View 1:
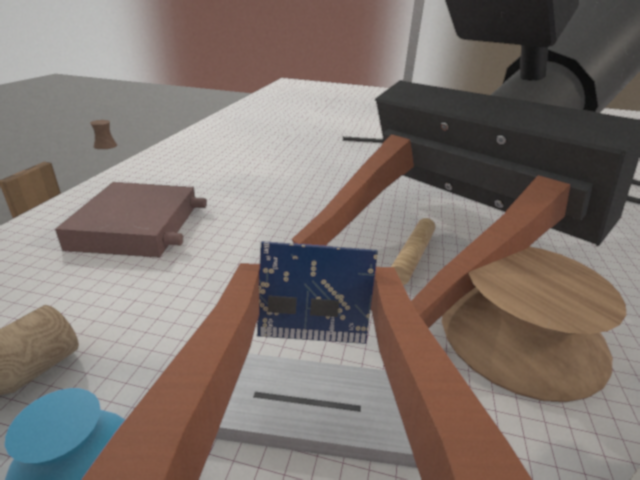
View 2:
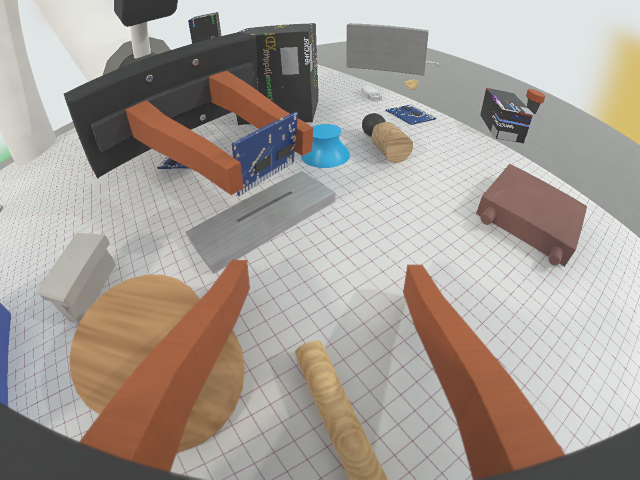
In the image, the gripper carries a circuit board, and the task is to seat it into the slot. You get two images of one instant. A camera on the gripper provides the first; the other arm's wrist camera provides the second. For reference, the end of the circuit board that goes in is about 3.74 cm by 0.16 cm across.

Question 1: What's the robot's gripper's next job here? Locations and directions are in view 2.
Swing the circuit board's tail end 6° to the left and 13° away from the viewer, pivoting on its bottom. Roll it 6° clockwise, as seen from its tail end. Shift the circuit board 3.4 mm to the left and 6.5 mm away from the viewer. Then slide it straight in.
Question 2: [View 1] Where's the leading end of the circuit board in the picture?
[311, 339]
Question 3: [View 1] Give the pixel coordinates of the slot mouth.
[306, 401]
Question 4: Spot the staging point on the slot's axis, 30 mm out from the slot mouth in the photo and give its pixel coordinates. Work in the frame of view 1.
[309, 340]
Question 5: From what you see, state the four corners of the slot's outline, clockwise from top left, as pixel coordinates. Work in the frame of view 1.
[254, 391], [361, 405], [360, 412], [252, 397]
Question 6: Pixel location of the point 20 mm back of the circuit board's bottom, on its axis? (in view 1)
[316, 285]
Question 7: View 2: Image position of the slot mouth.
[265, 205]
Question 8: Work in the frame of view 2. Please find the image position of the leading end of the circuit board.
[266, 178]
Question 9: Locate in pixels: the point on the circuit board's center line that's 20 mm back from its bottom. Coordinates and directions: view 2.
[266, 149]
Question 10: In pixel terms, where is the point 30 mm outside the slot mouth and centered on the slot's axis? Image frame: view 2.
[257, 161]
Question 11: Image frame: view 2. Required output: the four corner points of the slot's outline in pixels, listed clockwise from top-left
[235, 220], [290, 190], [293, 192], [238, 222]
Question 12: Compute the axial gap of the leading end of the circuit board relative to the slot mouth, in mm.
23.0
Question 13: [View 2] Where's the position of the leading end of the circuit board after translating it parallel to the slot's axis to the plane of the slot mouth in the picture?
[272, 211]
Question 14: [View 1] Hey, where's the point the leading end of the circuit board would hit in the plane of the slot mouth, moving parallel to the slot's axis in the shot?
[309, 384]
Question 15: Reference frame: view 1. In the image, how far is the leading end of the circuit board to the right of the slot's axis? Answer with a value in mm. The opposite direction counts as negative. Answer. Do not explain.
0.7
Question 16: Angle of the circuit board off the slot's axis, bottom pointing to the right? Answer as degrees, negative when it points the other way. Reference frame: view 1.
-2
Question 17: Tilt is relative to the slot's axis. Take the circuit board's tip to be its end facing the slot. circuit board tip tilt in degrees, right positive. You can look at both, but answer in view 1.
-2
